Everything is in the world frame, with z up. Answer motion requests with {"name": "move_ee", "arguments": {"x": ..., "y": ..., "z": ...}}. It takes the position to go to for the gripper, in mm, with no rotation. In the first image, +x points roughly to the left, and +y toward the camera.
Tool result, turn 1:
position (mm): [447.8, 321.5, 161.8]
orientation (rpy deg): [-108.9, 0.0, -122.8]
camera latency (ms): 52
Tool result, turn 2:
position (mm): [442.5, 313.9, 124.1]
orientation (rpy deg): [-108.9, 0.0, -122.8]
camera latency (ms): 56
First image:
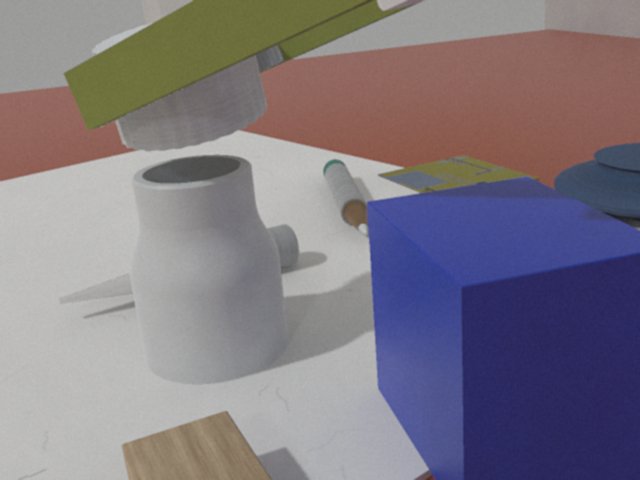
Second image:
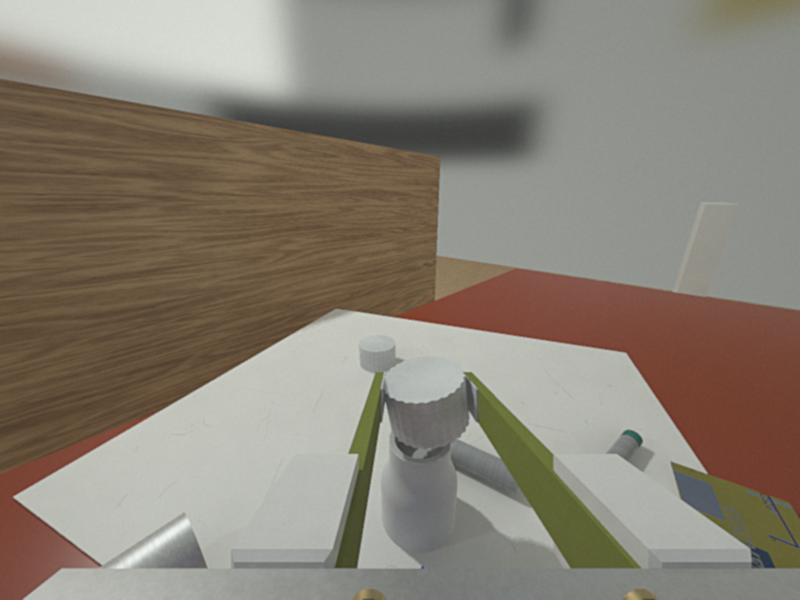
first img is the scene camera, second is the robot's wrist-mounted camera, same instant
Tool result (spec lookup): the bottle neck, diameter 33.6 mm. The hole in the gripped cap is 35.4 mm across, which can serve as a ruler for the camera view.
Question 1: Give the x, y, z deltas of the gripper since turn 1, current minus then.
[-5.3, -7.6, -37.7]

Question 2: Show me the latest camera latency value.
56 ms
